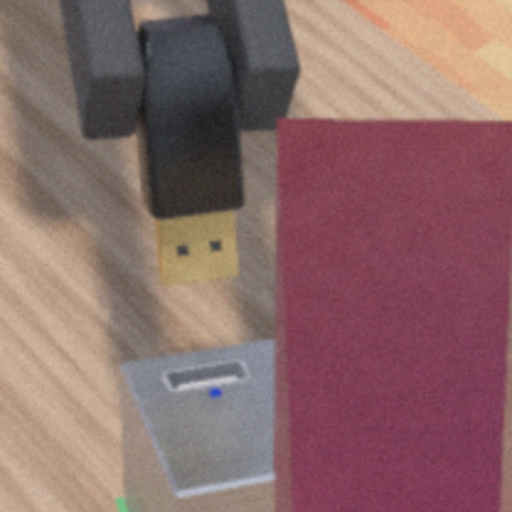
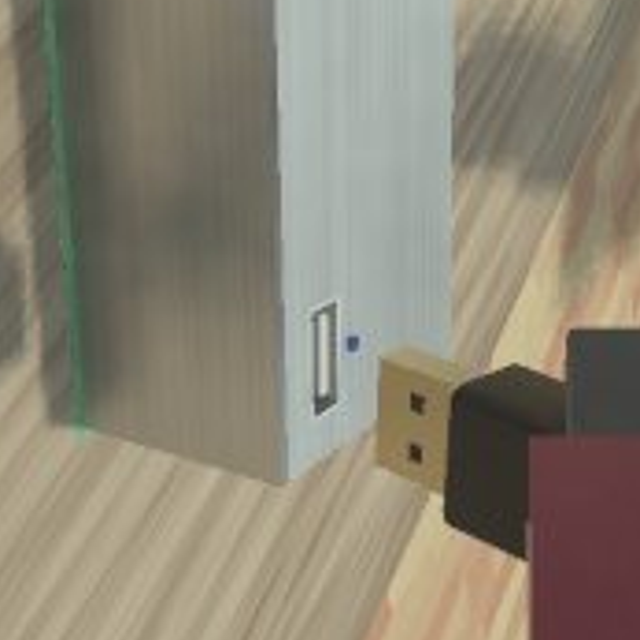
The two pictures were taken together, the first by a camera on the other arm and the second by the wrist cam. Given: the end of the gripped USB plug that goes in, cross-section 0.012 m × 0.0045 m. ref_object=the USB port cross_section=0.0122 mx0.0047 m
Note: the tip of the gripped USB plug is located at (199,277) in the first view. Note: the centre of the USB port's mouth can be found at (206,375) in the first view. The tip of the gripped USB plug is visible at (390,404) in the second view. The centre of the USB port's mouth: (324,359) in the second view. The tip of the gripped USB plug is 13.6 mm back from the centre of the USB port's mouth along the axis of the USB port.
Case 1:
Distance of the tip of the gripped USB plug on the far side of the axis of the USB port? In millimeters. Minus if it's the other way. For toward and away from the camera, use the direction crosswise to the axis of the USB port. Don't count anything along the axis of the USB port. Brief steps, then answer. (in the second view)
The second view: tip at (390,404), USB port at (324,359)
The first view: tip at (199,277), USB port at (206,375)
Let g be the gap along the axis, d the offset away from the second view's camera, and s the offset downward in the second view
s ≈ 2.9 mm
In the second view it looks 7.6 mm out along the axis: 0.85 g + 0.53 d - 0.01 s = 7.6
In the first view it looks 15.5 mm out along the axis: 0.82 g - 0.55 d + 0.13 s = 15.5
Solving: g = 13.5 mm, d = -7.3 mm
So: -7.3
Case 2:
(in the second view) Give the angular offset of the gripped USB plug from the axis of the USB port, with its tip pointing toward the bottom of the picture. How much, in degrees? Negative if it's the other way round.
-6
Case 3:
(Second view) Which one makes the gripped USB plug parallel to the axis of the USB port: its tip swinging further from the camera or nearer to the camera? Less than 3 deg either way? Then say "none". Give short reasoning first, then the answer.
Tip at (390,404)
10 mm back along its center line: (463,435)
If it were straight, that would be at (475,427)
The difference has a component of 7.2 px nearer to the camera
At about 4.51 px/mm, that's 7.2 / 4.51 = 1.6 mm
Its tail end leans asin(1.6 / 10) = 9° that way, so its tip points further from the camera
So: Nearer
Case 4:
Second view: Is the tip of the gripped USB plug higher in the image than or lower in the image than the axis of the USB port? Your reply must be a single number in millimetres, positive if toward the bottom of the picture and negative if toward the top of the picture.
2.9
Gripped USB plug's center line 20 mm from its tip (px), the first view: (189,156)
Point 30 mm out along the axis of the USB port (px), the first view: (206,210)
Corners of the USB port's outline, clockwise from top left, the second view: (311,313), (336,300), (338,402), (313,417)
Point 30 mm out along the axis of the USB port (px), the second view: (567,420)
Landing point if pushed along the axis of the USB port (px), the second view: (282,376)
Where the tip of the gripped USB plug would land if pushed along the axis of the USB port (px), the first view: (199,348)
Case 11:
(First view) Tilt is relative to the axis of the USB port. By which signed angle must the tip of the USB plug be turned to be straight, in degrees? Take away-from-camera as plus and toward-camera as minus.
+10°
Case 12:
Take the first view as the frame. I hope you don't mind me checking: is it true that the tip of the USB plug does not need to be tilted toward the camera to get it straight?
Yes
